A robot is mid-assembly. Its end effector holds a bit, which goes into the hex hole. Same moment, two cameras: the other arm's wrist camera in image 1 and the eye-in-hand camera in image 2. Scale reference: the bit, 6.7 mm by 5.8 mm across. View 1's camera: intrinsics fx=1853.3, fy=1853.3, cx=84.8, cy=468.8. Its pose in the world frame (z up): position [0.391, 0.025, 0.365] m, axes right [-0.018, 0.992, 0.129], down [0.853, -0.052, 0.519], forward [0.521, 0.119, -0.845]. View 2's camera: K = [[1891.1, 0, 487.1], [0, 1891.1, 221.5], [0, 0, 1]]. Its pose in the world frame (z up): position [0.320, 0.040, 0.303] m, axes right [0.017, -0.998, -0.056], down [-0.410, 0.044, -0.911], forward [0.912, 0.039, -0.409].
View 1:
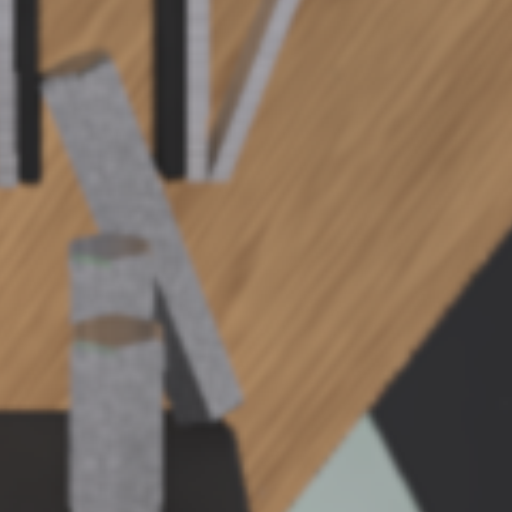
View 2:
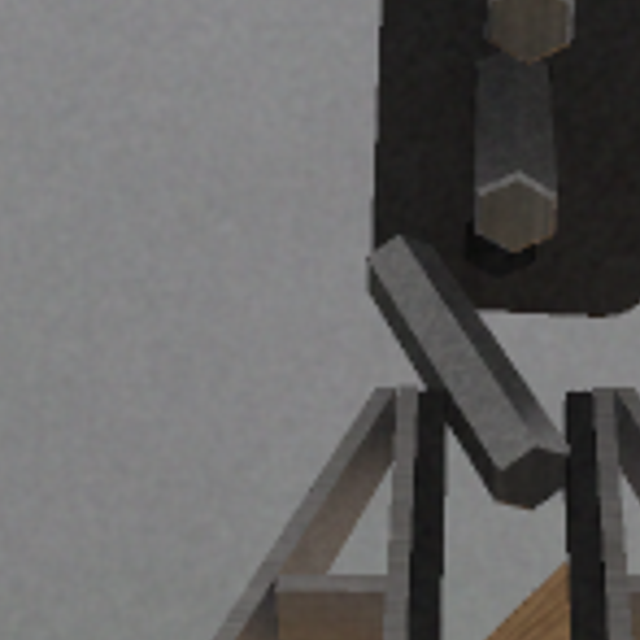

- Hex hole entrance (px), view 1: [106, 442]
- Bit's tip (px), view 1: [209, 408]
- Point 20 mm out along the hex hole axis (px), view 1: [106, 213]
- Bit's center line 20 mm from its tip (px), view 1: [124, 193]
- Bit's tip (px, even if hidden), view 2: [398, 265]
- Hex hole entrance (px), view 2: [499, 243]
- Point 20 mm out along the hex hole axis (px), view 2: [501, 368]
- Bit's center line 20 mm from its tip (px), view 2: [480, 394]
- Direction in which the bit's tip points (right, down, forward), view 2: [-0.36, -0.48, 0.80]
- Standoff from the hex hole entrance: 0.0024 m
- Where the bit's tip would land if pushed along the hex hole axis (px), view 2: [399, 252]
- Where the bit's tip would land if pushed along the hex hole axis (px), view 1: [209, 434]
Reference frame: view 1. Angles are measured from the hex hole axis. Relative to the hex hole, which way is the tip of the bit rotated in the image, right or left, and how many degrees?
Right, 21 degrees
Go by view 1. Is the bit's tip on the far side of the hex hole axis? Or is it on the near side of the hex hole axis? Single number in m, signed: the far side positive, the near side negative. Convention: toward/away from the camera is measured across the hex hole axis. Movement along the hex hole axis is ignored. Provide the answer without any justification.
0.0019
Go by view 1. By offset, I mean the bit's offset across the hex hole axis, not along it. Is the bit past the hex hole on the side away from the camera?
Yes
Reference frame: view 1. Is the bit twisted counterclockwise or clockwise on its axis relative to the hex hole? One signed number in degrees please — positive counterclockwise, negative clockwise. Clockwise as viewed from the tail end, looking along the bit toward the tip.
3
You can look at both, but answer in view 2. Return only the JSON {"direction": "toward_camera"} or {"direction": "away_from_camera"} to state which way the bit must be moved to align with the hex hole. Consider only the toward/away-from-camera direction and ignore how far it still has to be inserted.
{"direction": "toward_camera"}
